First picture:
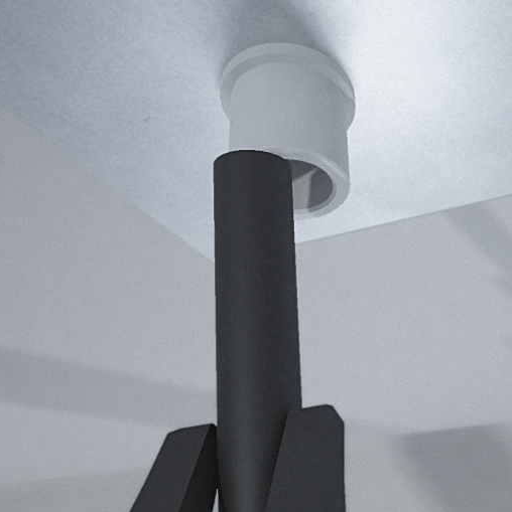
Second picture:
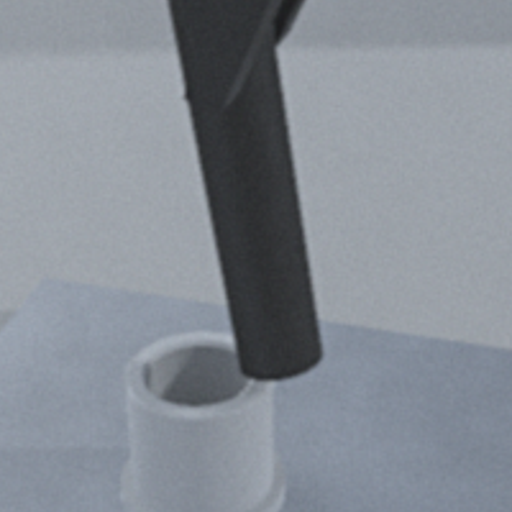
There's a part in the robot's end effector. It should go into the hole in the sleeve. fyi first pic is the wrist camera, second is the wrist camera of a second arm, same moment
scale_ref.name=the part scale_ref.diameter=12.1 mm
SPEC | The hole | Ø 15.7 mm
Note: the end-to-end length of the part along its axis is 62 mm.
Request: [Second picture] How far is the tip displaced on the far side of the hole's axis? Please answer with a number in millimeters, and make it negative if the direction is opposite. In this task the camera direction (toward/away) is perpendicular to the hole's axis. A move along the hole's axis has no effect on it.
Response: -4
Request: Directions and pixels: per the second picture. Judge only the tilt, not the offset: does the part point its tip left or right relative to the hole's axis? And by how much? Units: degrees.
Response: right, 9.3 degrees
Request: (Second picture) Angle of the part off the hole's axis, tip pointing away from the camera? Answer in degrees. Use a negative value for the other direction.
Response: -6.8
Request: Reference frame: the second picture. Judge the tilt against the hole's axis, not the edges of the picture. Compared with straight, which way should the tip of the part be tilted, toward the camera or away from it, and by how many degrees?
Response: Away from the camera, 6.8°
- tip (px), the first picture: [253, 168]
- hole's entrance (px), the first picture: [290, 188]
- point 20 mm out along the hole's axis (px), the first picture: [290, 284]
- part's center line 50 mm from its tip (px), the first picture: [262, 486]
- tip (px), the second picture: [281, 360]
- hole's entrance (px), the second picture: [198, 372]
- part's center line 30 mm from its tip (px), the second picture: [245, 155]
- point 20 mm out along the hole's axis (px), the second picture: [193, 251]
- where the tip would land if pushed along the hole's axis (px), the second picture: [280, 386]
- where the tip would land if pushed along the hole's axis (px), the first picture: [253, 145]
